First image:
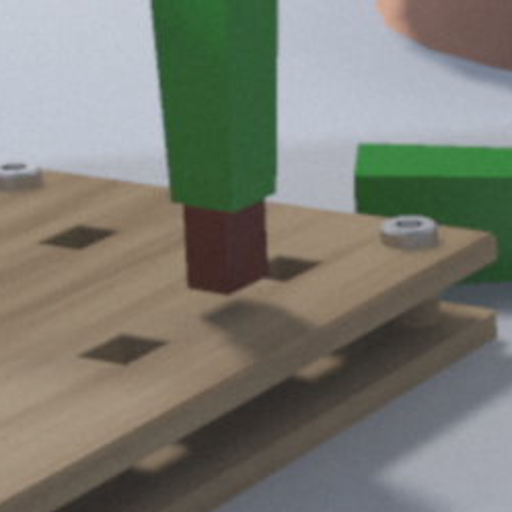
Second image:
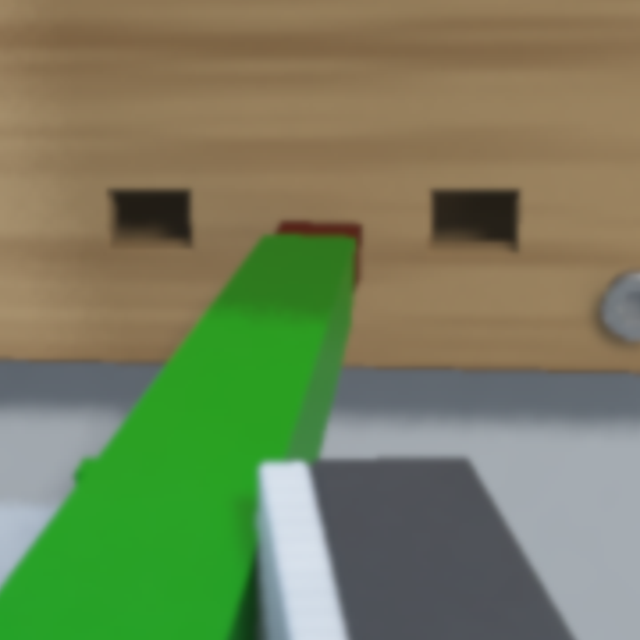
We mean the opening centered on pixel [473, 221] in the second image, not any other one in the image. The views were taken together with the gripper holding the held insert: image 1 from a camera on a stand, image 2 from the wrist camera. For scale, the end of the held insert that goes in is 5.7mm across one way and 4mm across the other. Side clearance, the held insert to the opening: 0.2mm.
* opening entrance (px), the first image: (282,268)
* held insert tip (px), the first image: (228,283)
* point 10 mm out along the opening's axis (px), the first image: (277,151)
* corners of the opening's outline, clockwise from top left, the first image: (240,274), (278,255), (323,261), (285,281)
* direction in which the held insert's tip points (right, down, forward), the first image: [0.01, 0.92, 0.38]
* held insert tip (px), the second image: (321,248)
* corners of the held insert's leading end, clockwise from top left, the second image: (281,219), (363,222), (361,276), (281,273)
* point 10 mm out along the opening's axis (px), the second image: (462,263)
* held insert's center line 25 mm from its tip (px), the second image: (269,364)
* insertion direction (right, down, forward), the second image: [0.24, -0.44, 0.87]
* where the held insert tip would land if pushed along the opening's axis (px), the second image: (324,240)
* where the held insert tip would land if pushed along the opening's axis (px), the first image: (229,305)
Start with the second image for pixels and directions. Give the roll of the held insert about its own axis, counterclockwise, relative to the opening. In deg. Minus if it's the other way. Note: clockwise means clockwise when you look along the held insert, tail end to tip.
-2
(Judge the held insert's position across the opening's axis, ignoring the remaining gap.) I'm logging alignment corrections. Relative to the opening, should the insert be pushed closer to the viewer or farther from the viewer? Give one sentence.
It should be pushed closer to the viewer.
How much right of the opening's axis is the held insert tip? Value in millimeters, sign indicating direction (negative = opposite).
-9.4
